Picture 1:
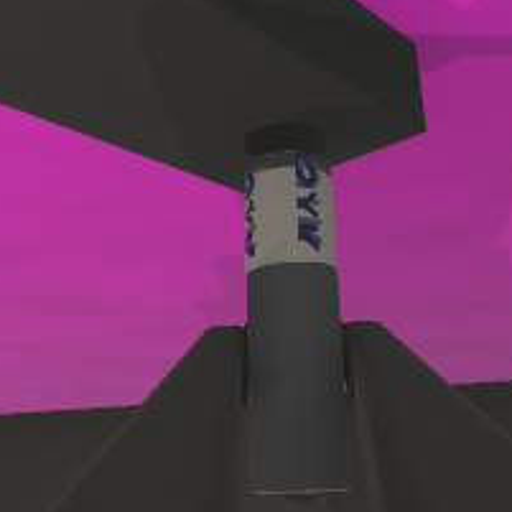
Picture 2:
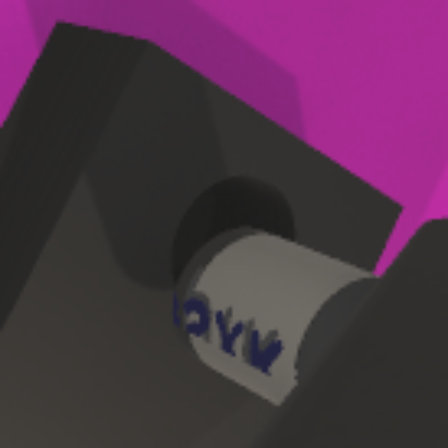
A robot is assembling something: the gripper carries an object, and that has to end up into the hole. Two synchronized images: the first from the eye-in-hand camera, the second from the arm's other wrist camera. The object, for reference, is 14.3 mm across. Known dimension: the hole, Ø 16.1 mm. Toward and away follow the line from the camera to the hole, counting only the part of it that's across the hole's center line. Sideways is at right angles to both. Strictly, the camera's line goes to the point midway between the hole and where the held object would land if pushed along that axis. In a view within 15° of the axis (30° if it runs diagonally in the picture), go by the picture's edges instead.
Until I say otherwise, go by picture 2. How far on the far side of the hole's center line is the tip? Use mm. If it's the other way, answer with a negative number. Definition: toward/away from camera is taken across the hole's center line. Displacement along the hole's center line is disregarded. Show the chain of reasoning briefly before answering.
Picture 2: tip at x=233, y=295, hole at x=236, y=248
Picture 1: tip at x=287, y=167, hole at x=286, y=143
Let g be the gap along the axis, d the offset away from picture 2's camera, and s the offset downward in picture 2
s ≈ 4.7 mm
In picture 2 it looks 1.6 mm out along the axis: 0.64 g + 0.77 d - 0.03 s = 1.6
In picture 1 it looks 4.0 mm out along the axis: 0.9 g + 0.28 d - 0.33 s = 4.0
Solving: g = 7.4 mm, d = -3.9 mm
Answer: -3.9
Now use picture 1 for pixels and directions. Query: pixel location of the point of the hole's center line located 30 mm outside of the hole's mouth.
x=293, y=310
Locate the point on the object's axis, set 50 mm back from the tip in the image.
x=301, y=492
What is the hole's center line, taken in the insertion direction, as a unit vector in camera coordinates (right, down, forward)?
[-0.03, -0.93, 0.38]
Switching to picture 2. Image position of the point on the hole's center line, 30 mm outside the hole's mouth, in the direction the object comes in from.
x=438, y=333
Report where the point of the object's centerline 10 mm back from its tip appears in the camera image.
x=297, y=326
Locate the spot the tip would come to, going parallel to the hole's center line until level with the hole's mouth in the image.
x=191, y=275
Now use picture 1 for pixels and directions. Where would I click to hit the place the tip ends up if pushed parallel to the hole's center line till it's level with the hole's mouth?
x=285, y=128
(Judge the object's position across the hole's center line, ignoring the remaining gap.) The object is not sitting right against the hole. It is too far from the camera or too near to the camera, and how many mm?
Too near to the camera, by 6.0 mm.
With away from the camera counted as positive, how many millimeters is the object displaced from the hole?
-6.0 mm
